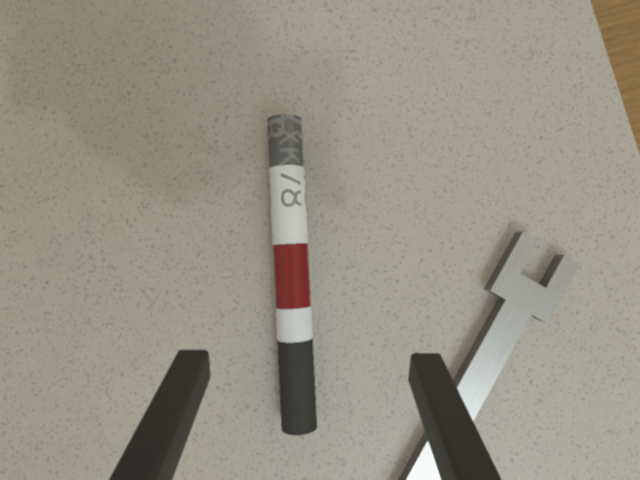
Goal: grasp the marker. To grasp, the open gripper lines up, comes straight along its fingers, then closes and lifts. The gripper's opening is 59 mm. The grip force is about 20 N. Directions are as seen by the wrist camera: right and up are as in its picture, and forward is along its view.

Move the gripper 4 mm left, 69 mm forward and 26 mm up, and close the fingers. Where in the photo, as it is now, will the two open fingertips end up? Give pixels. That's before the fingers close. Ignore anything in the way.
(240, 264) and (369, 267)

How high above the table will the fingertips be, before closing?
8 mm

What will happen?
It's held firmly, and lifts cleanly.

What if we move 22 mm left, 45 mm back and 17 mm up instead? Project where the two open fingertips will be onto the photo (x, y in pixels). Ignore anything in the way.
(36, 343) and (345, 348)

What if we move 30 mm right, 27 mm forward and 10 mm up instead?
(314, 314) and (478, 316)

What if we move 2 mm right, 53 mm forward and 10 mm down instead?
(246, 352) and (387, 354)

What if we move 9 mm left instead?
(181, 365) and (380, 367)
